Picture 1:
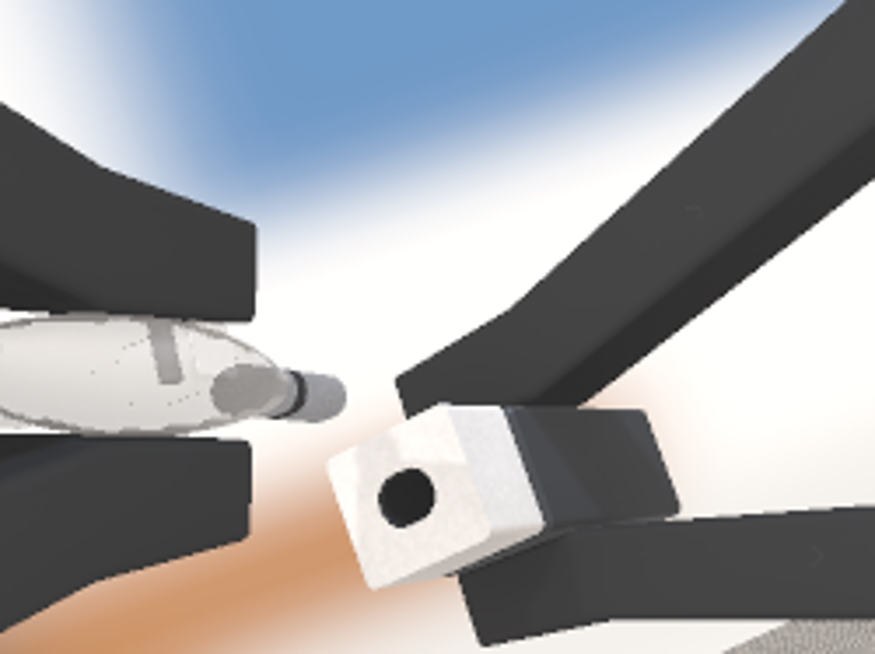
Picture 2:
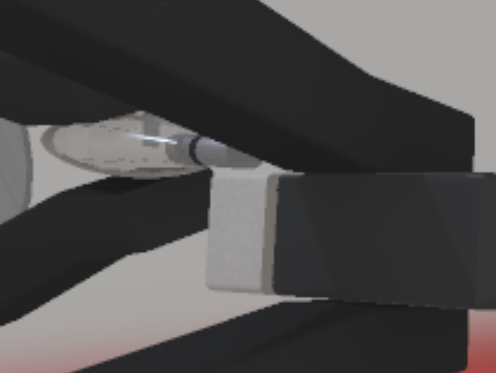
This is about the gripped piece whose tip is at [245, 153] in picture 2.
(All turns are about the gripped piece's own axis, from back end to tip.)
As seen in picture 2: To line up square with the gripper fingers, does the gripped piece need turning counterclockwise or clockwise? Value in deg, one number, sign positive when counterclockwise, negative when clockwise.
20

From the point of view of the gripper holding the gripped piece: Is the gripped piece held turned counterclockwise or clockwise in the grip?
Counterclockwise

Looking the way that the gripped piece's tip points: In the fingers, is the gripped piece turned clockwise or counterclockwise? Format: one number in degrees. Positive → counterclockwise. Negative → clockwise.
20

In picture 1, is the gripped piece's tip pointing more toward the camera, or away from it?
Away

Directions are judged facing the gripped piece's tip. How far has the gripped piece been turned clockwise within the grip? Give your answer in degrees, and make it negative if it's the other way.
20
